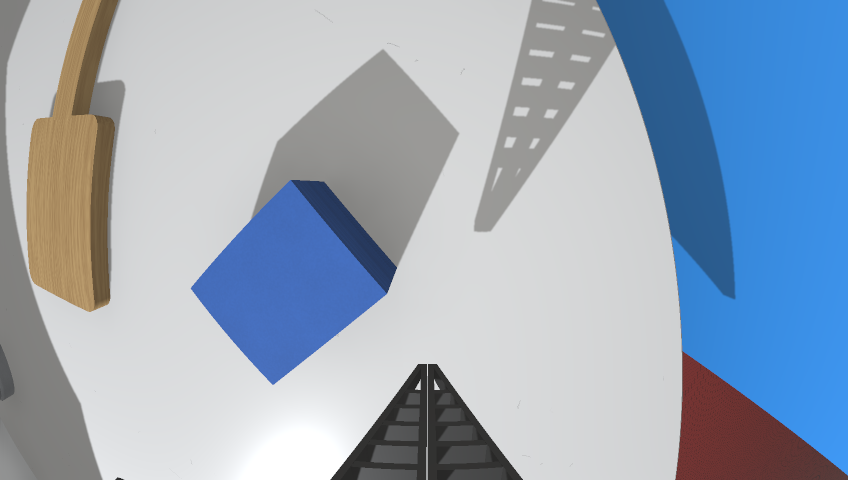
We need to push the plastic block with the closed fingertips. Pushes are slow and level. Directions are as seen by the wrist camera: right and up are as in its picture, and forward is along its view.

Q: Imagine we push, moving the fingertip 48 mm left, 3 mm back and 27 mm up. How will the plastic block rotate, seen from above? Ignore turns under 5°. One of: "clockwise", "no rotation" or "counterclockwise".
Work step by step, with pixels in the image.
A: The push goes from [427, 369] to [289, 293].
In the image, it goes mostly left.
The center of mass is at [296, 278]. Projected to the push's height, it's at [282, 288].
The push's line passes through the center of mass.
Pushing left, through the center of mass, slides it with almost no turn.
Answer: no rotation
